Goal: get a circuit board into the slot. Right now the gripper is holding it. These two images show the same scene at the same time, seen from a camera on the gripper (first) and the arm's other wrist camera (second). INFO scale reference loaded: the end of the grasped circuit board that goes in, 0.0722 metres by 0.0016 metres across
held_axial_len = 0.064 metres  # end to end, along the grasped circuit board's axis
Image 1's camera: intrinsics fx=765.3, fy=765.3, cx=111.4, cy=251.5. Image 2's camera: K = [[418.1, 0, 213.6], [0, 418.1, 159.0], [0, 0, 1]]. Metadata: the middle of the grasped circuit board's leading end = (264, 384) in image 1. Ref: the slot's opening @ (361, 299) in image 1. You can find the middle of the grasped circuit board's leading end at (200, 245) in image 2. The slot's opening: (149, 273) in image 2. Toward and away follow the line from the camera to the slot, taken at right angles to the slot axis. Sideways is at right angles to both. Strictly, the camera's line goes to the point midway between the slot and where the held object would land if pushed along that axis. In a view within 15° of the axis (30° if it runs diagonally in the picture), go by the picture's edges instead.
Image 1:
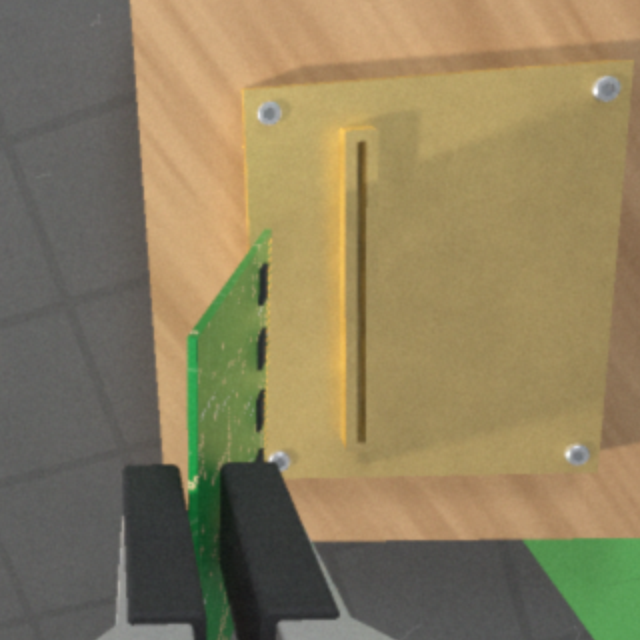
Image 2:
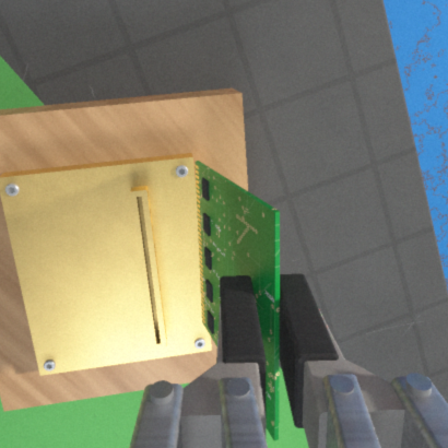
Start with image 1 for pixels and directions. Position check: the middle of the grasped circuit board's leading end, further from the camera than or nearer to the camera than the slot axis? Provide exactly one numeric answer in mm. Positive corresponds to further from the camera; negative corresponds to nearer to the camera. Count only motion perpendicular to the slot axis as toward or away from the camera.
+7

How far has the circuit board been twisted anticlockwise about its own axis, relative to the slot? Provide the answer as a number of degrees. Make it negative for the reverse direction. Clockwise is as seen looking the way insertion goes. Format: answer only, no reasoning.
-3

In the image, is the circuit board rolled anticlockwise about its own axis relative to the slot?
No

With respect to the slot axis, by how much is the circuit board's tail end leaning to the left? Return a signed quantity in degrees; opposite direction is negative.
+14

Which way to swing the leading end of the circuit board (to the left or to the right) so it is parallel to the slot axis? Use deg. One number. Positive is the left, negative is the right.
+14

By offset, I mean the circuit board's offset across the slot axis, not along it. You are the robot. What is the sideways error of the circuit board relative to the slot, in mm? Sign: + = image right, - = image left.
-27 mm

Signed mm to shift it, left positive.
-27 mm
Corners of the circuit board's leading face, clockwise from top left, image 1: (264, 235), (272, 235), (264, 517), (258, 516)
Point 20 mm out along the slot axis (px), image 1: (382, 330)
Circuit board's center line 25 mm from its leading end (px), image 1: (243, 437)
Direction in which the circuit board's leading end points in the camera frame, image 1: [0.35, -0.26, 0.90]
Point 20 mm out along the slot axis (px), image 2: (147, 299)
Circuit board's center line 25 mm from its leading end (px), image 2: (223, 272)
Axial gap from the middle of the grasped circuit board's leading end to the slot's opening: 10 mm
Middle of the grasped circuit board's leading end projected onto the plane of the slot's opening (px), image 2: (198, 235)
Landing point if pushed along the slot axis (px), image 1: (260, 366)

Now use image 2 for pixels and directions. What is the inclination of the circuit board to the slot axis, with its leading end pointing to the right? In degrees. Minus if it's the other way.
-15

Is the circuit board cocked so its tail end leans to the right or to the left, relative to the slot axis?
Right

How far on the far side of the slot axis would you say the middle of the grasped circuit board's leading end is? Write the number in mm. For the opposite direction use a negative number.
-17
